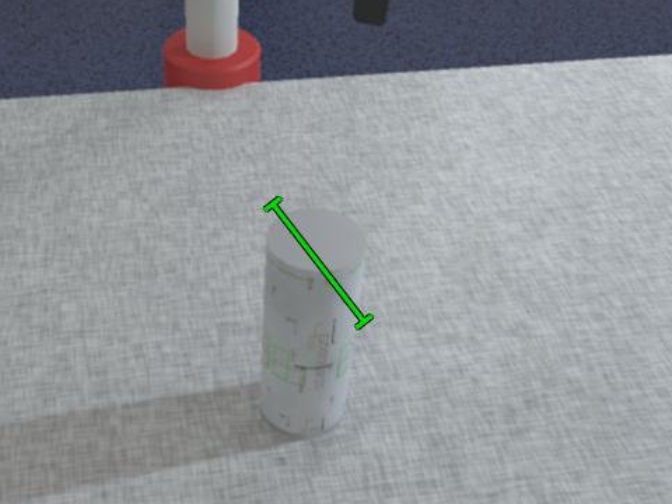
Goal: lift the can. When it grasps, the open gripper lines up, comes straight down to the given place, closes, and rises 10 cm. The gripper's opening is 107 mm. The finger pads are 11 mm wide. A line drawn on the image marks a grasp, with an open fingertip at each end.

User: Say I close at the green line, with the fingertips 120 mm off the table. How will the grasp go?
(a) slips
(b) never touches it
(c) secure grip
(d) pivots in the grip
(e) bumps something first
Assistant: c
